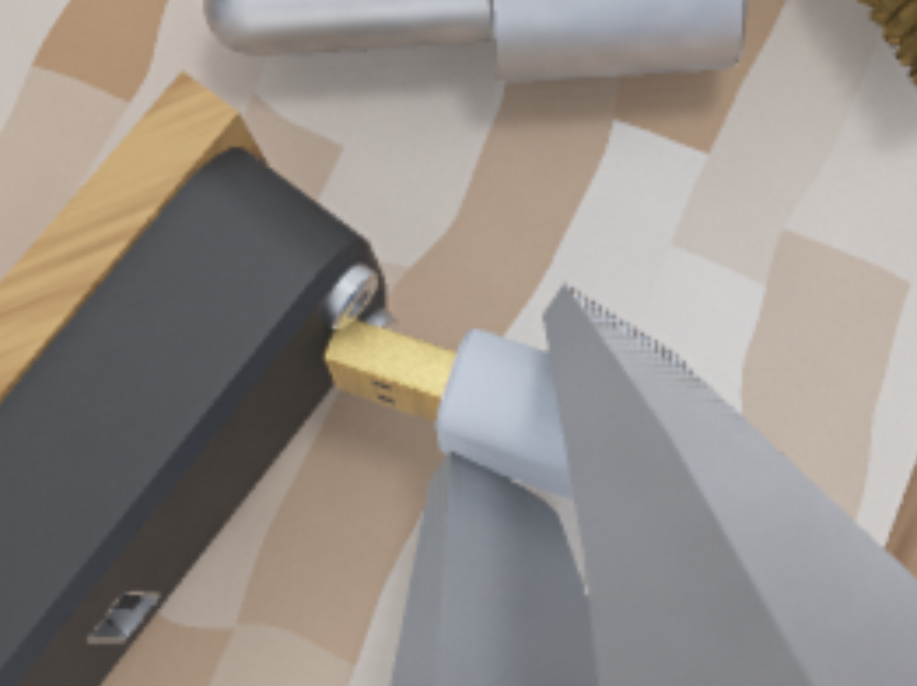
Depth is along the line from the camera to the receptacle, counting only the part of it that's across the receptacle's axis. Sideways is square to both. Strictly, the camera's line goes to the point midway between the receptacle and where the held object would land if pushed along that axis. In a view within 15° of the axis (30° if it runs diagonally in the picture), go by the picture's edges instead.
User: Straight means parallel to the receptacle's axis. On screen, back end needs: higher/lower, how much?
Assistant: Lower, 18.5°
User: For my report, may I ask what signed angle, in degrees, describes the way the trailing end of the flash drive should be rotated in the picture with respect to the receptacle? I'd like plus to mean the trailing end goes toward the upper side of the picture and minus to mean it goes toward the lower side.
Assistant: -18.5°
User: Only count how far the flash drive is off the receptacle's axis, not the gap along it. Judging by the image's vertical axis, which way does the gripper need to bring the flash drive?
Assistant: Down
